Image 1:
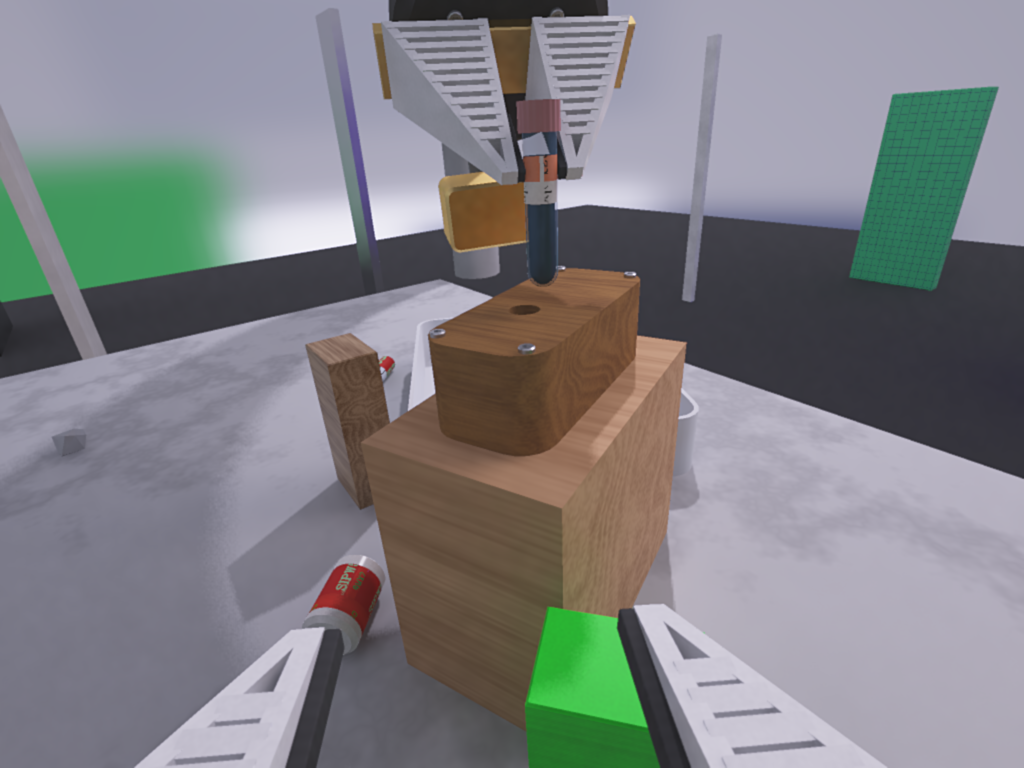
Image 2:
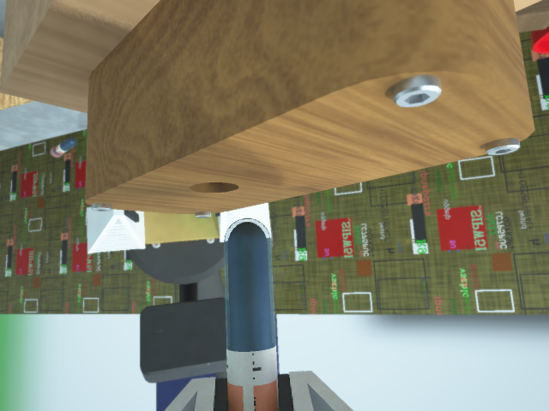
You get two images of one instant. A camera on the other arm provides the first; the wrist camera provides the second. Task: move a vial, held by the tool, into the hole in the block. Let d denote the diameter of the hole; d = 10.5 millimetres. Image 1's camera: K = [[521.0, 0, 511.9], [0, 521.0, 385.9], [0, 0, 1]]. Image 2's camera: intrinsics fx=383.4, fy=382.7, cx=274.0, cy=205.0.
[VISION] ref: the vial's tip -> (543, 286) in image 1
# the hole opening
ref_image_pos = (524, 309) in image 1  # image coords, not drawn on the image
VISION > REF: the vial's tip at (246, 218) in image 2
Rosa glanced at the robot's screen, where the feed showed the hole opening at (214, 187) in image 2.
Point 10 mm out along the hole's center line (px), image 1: (523, 279)
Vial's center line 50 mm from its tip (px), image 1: (538, 111)
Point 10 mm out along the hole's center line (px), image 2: (215, 234)
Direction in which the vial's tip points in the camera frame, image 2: [-0.05, -0.99, 0.16]
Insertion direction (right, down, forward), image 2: [-0.05, -0.99, 0.16]
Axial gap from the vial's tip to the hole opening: 7.0 mm
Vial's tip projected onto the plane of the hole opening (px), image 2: (245, 186)
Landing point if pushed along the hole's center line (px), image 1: (543, 307)

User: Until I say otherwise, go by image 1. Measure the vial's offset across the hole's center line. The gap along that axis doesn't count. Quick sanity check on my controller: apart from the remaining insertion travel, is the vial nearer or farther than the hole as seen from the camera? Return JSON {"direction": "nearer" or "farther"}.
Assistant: {"direction": "farther"}

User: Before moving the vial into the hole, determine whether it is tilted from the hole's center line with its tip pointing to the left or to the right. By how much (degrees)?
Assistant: 0 degrees

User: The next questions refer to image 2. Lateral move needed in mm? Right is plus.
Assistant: -6.6 mm
